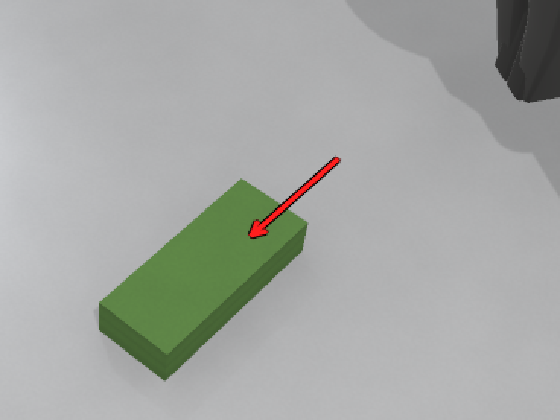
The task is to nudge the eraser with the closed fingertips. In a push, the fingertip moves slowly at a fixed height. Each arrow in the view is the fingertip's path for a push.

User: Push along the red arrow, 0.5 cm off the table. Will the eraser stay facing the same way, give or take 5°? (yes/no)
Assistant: yes
